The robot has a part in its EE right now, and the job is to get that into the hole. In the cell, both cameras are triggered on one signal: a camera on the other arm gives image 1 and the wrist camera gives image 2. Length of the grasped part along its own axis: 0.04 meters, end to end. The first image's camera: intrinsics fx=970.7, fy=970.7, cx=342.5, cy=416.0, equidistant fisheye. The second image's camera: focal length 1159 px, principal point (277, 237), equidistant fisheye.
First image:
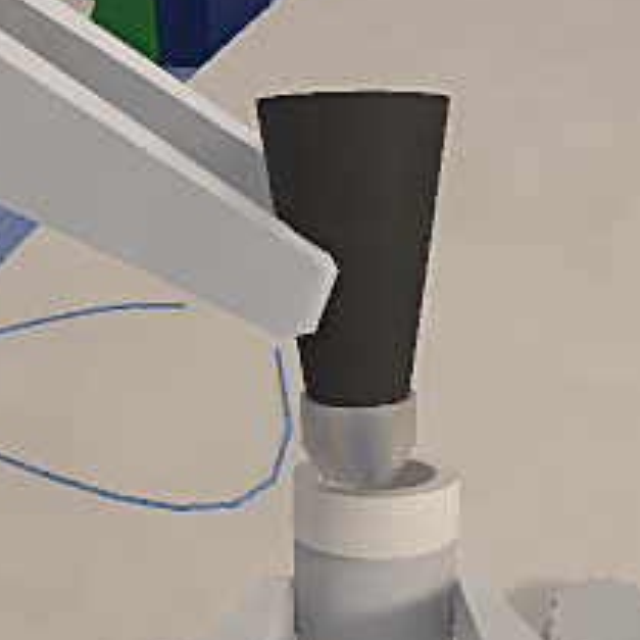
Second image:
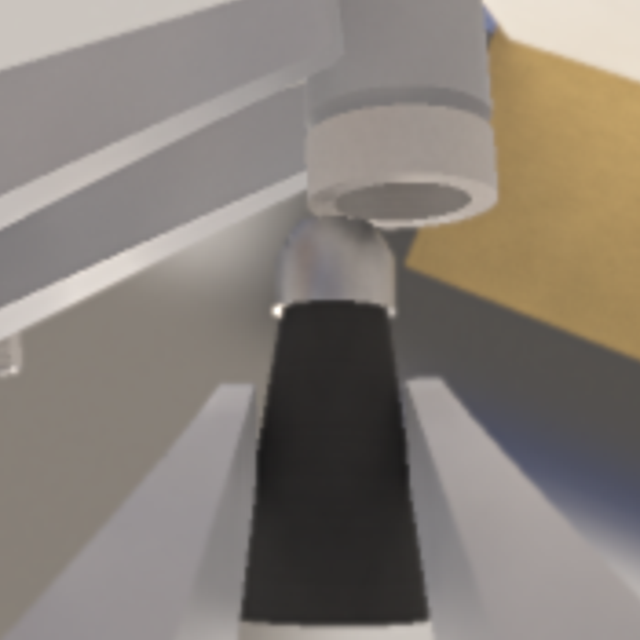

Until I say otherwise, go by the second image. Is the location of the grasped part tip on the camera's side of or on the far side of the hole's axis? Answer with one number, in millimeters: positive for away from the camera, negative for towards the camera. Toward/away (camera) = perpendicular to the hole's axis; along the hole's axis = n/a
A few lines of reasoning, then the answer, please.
The second image: tip at (335, 226), hole at (402, 202)
The first image: tip at (359, 473), hole at (375, 471)
Let g be the gap along the axis, d the offset away from the second image's camera, and s the offset to the right in the second image
s ≈ -7.0 mm
In the second image it looks 2.2 mm out along the axis: 0.96 g + 0.28 d + 0.01 s = 2.2
In the first image it looks -1.8 mm across the axis (right is positive): 0.88 d + 0.48 s = -1.8
Solving: g = 1.8 mm, d = 1.8 mm
Answer: 1.8
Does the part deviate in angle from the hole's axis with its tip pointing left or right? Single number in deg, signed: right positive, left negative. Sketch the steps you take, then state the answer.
Tip at (335, 226)
30 mm back along its center line: (331, 520)
If it were straight, that would be at (341, 520)
The difference has a component of 10.6 px left
At about 10.14 px/mm, that's 10.6 / 10.14 = 1.0 mm
Its tail end leans asin(1.0 / 30) = 2° that way, so its tip points right
Answer: 2
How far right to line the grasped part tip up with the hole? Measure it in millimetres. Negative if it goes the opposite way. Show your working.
Tip at (335, 226), hole at (402, 202)
Gap along the axis ≈ 1.8 mm
Pushed straight in, it lands at (334, 209)
Its miss has a component of 68.1 px left
Scale that way ≈ 9.73 px/mm
Offset = 68.1 / 9.73 = 7.0 mm
Answer: 7.0
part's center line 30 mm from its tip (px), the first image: (354, 193)
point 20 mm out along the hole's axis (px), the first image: (377, 299)
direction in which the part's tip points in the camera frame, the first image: [0.02, 0.97, 0.25]
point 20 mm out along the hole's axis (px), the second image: (410, 398)
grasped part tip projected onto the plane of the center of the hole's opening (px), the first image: (359, 489)
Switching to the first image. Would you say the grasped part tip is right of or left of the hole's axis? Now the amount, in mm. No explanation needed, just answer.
left, 1.9 mm
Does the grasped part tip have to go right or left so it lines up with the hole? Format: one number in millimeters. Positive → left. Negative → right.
-1.9
